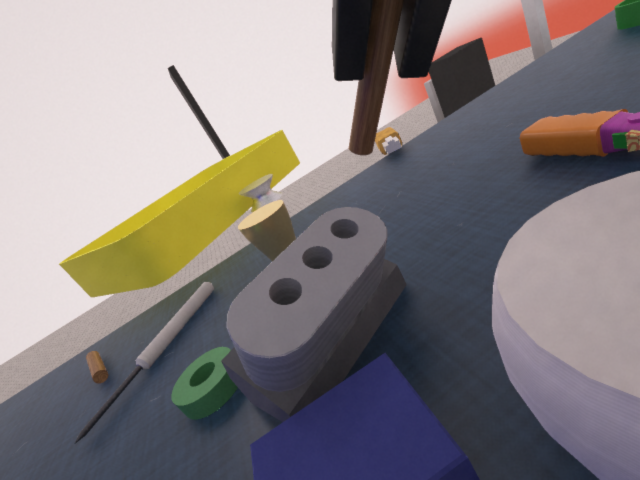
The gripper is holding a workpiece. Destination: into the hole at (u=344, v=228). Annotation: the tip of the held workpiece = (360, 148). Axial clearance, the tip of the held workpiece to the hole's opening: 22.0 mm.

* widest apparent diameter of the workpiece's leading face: 24 px
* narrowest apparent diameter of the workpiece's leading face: 12 px
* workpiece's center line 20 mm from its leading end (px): (374, 73)
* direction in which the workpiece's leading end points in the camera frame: [-0.07, 0.70, 0.71]
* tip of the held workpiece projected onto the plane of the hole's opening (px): (357, 209)
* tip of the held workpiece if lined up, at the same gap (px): (345, 166)
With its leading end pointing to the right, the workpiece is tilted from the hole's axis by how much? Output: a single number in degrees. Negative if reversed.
-6
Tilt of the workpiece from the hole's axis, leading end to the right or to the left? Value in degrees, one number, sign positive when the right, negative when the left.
-6
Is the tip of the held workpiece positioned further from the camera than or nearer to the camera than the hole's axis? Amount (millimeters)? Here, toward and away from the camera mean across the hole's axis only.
9.0 mm further
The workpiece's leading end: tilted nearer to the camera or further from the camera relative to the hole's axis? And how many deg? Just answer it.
1° nearer
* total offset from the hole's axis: 9.8 mm
